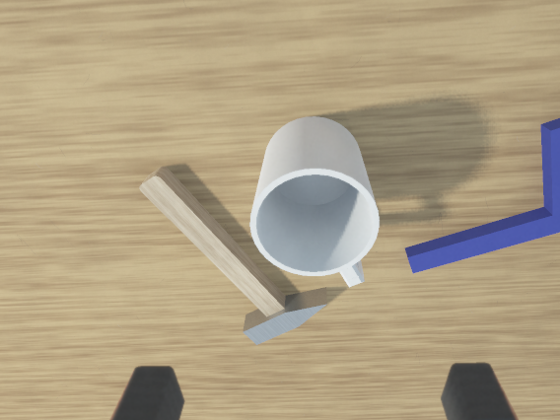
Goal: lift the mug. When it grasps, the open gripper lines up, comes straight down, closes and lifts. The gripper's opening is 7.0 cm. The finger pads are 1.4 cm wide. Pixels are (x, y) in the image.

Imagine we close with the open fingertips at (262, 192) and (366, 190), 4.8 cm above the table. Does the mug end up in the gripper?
No.
